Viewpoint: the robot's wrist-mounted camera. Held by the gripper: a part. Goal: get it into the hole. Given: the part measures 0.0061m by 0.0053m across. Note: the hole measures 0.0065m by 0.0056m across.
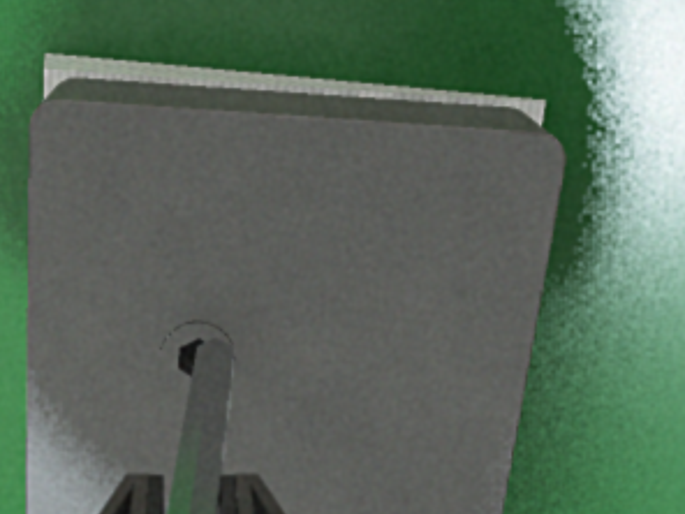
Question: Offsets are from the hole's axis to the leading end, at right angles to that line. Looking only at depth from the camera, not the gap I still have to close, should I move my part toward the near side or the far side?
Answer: Toward the far side.
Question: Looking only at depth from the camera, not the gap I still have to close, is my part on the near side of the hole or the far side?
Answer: It's on the near side.
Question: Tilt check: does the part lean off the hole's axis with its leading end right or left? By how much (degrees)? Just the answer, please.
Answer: Right, 1.9 deg
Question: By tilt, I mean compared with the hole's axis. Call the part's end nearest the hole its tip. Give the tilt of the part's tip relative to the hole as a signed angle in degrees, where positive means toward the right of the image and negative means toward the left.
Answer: +1.9°
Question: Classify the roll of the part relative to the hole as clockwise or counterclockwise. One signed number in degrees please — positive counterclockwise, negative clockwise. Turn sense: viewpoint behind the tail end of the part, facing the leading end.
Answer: 3.6
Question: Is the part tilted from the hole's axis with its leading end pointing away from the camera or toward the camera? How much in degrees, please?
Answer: Toward, 1.7 deg
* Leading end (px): (215, 356)
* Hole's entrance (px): (197, 359)
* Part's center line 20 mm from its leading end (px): (208, 410)
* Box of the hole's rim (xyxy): [178, 339, 217, 379]
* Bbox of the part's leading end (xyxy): [197, 337, 234, 375]
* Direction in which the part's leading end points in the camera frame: [0.07, -0.45, 0.89]
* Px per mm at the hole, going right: 6.8
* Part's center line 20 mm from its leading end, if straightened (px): (213, 407)
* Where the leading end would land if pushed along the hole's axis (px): (216, 342)
